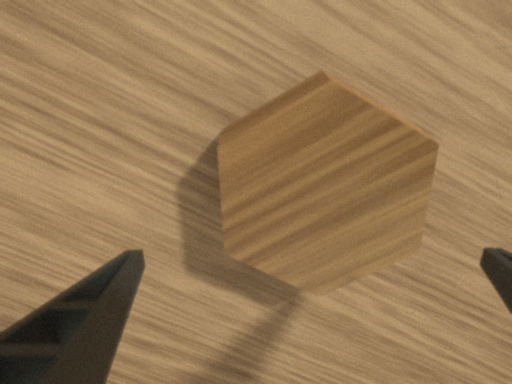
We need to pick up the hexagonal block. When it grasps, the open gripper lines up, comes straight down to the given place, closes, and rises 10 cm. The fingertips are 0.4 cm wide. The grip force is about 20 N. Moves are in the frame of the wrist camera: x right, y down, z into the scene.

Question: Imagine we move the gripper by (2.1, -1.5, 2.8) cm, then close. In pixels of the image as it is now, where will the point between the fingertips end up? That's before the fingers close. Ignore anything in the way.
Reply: (371, 186)

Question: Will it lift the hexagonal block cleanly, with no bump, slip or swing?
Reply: No
